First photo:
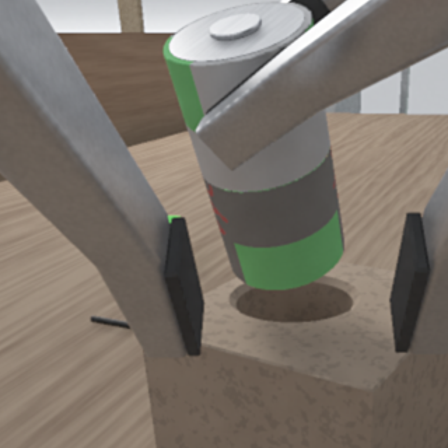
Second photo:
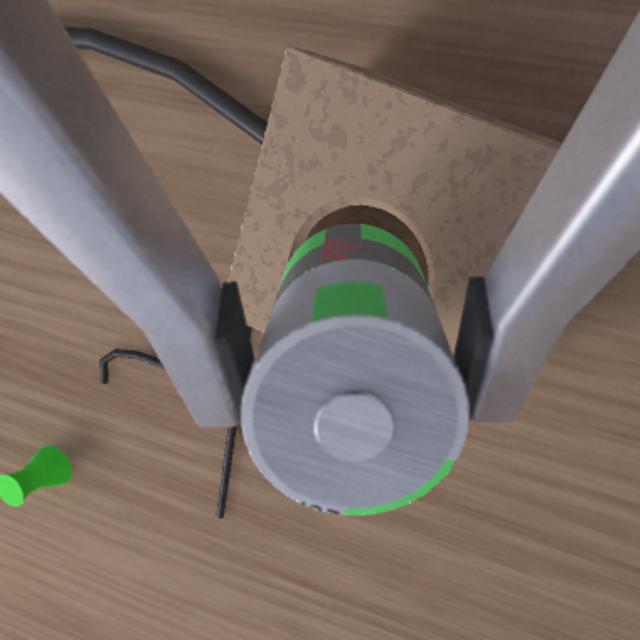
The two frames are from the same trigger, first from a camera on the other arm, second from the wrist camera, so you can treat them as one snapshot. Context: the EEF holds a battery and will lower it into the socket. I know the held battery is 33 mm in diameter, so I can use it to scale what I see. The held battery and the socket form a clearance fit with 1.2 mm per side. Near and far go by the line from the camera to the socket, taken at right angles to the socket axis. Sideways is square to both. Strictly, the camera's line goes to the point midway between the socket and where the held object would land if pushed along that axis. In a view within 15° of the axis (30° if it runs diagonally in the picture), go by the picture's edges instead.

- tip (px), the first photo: (287, 251)
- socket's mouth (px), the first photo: (294, 295)
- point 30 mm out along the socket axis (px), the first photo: (292, 196)
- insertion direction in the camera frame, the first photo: [0.03, 0.90, 0.43]
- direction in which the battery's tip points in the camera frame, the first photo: [0.19, 0.69, 0.70]
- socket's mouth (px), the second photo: (357, 279)
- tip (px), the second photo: (352, 296)
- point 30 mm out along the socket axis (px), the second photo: (308, 304)
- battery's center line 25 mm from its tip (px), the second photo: (353, 335)
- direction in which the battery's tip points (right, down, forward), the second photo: [0.02, -0.45, 0.89]
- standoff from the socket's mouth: 0.0151 m
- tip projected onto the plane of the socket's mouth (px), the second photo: (374, 284)
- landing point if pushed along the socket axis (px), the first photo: (288, 301)
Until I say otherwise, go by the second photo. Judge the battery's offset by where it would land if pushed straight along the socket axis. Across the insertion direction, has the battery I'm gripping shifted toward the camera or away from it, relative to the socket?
It has shifted toward the camera.
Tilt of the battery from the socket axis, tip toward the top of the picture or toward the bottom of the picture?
up
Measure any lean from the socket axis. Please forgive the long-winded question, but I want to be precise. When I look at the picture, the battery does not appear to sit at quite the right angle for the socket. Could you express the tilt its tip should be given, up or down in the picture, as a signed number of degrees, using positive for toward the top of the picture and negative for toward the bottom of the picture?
-15°
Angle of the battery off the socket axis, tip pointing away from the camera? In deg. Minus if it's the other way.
16
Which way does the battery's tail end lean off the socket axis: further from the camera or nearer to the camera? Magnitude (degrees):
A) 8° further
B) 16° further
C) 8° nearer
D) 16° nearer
D
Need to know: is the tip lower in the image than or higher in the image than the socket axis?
lower
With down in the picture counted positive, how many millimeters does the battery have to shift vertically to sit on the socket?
-3.1 mm
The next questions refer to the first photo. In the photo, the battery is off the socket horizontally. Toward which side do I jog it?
The right side
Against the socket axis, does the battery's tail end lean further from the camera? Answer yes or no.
no
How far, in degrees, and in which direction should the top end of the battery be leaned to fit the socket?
9° to the right
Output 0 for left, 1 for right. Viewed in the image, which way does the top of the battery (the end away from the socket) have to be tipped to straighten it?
1
